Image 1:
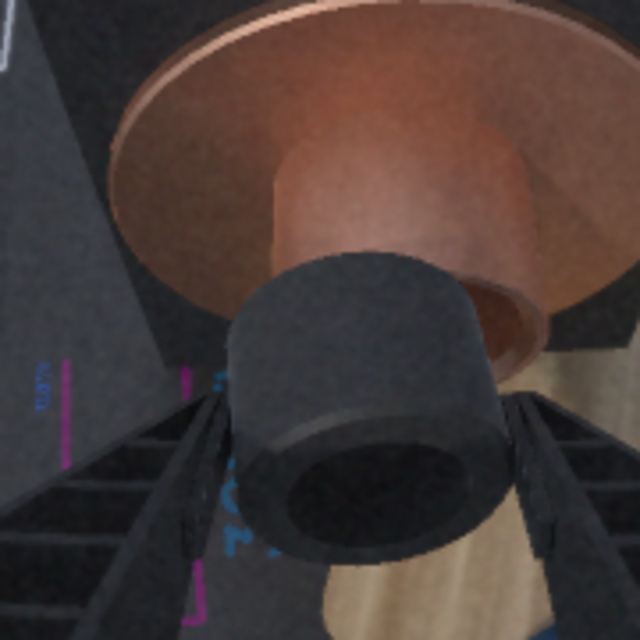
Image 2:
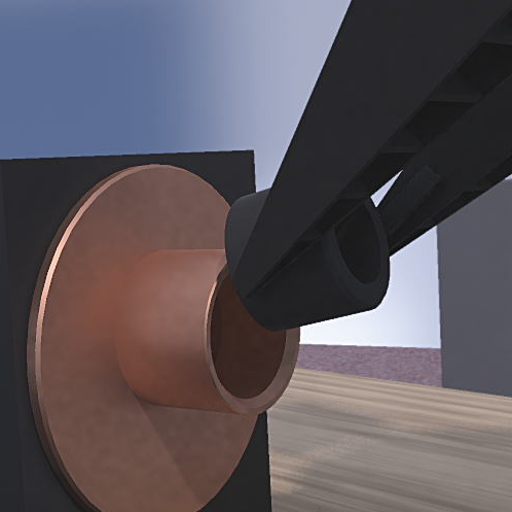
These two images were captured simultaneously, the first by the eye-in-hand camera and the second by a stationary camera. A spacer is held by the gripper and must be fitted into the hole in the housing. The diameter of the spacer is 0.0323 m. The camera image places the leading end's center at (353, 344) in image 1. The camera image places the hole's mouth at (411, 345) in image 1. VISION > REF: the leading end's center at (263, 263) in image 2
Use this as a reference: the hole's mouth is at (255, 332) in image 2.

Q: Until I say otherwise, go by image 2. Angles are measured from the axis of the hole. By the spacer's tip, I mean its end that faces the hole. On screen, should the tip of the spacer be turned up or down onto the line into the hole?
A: up
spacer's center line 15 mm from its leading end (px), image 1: (369, 437)
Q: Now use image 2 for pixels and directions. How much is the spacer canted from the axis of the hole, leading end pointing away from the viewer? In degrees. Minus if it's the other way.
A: -4
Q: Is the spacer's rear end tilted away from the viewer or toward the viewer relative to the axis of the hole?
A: away
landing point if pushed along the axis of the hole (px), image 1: (351, 285)
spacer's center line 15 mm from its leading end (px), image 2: (321, 247)
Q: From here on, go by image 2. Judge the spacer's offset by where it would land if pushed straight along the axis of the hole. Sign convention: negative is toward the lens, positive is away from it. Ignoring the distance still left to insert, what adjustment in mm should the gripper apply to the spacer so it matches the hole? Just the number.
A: 10
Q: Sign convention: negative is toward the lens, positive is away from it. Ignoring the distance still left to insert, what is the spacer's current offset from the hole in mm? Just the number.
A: -10
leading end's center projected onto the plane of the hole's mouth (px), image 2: (232, 263)
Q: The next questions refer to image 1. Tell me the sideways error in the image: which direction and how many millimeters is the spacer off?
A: Left, 8 mm
